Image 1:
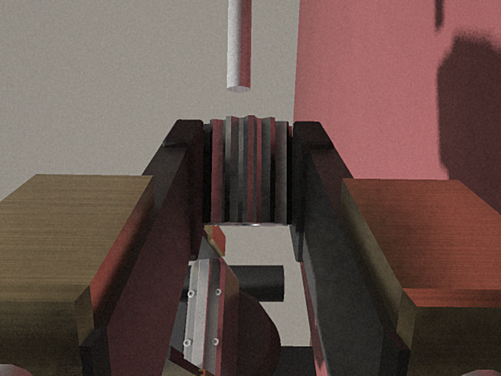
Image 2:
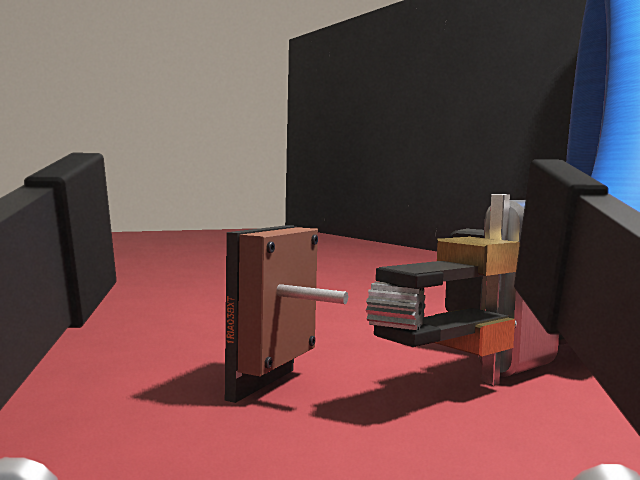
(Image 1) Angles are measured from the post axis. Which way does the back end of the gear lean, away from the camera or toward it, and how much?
Toward the camera, 3 degrees.
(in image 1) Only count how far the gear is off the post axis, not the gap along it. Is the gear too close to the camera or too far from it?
Too close
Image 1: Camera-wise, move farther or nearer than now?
Farther
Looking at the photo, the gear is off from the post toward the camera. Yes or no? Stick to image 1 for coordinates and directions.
Yes
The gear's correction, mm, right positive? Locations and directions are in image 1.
-2 mm
